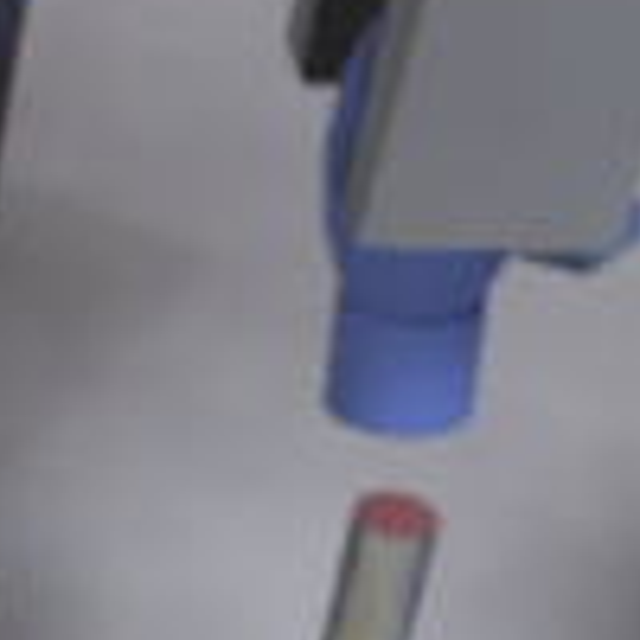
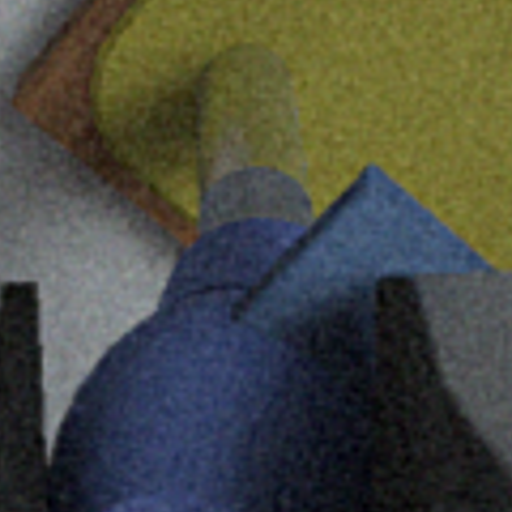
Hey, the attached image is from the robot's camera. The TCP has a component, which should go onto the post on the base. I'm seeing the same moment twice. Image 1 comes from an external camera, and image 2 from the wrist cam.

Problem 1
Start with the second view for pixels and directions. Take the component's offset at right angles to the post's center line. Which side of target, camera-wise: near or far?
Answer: Far.

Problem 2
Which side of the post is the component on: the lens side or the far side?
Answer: the far side

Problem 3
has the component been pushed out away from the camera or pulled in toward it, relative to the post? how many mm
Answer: pushed out away from the camera, 2 mm

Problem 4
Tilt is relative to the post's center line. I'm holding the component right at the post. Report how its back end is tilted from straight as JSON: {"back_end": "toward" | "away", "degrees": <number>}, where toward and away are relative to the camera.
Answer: {"back_end": "away", "degrees": 3}

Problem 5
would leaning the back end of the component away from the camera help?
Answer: no

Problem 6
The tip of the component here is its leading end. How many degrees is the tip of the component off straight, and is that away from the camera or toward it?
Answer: 3°, toward the camera

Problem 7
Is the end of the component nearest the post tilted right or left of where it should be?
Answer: right

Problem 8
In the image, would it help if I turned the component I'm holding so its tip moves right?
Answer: No

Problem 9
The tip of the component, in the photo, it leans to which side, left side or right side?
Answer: right
